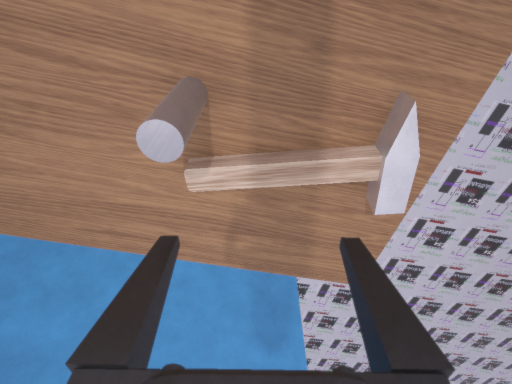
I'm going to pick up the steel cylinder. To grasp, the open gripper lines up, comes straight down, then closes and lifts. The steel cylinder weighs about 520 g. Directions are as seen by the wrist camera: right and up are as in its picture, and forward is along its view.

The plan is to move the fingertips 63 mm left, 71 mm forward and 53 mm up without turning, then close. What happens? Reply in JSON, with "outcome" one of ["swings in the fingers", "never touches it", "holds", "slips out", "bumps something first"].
{"outcome": "holds"}
